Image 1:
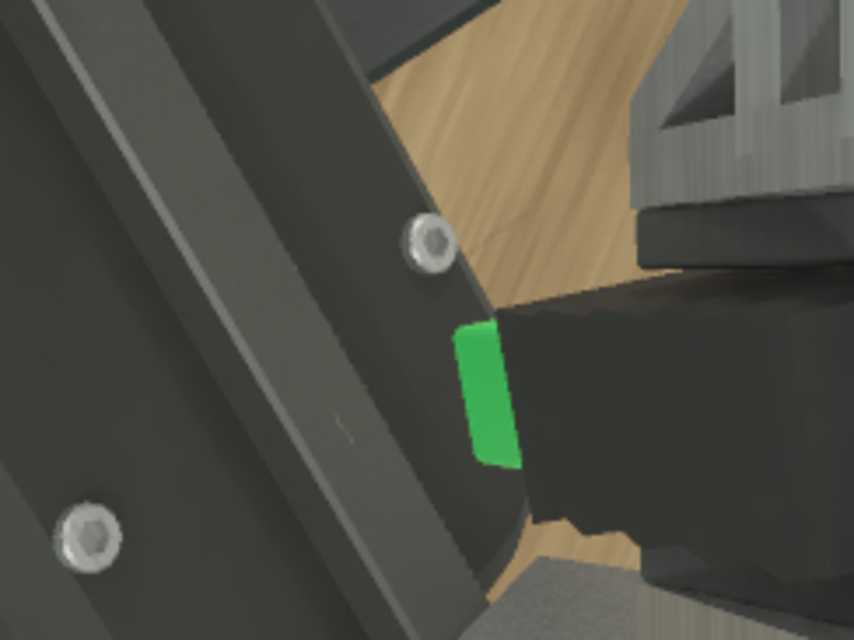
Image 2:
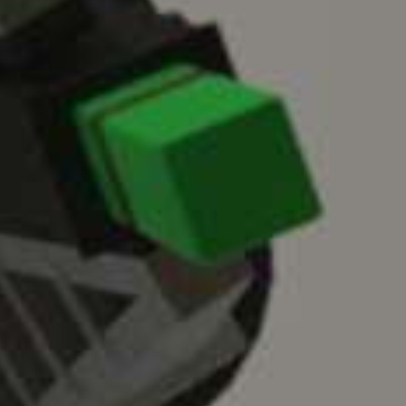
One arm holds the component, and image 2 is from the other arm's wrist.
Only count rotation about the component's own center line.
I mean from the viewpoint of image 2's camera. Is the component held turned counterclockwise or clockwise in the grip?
clockwise
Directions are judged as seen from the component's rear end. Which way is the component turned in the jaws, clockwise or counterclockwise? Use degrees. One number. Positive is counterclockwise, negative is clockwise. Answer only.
10
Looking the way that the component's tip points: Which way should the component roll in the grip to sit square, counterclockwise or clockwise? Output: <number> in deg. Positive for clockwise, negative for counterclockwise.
10
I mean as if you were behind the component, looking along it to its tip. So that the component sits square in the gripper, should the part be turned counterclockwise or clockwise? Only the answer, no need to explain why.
clockwise
